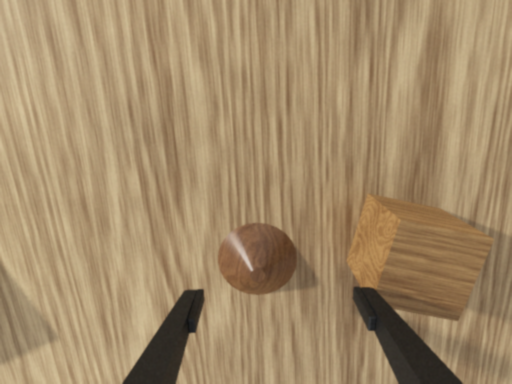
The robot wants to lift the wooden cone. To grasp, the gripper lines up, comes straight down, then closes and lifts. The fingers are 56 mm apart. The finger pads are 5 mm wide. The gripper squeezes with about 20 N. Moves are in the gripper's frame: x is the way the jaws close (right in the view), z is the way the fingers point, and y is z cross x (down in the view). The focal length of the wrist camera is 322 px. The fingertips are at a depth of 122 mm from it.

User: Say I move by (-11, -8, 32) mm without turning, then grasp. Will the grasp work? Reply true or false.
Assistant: false

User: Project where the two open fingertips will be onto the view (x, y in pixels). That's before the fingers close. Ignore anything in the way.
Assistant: (190, 240) and (309, 239)

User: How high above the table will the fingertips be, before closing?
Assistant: 8 mm

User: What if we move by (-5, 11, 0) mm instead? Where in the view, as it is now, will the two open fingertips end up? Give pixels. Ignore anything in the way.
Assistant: (192, 320) and (337, 318)

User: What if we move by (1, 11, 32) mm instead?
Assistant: (218, 277) and (334, 276)

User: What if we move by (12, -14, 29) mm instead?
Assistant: (238, 229) and (362, 227)

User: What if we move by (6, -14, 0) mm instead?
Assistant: (218, 260) and (371, 257)
